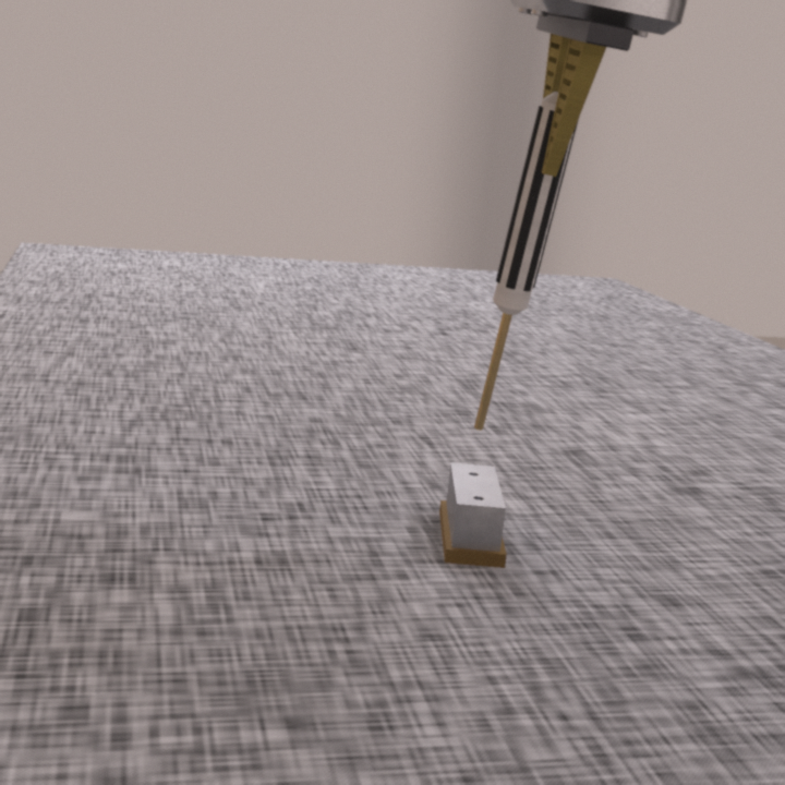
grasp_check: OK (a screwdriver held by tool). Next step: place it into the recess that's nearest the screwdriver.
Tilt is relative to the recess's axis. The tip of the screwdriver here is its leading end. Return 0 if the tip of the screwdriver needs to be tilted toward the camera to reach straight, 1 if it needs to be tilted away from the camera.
0
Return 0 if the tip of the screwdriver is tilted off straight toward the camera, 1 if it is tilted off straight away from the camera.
1
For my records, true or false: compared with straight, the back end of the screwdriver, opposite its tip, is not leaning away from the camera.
True
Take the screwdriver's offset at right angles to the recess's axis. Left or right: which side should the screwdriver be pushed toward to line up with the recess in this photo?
right
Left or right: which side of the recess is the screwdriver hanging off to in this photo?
left
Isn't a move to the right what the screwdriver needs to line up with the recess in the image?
Yes
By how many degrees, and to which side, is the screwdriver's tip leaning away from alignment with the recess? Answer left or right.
7 degrees, left
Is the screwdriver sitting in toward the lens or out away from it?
out
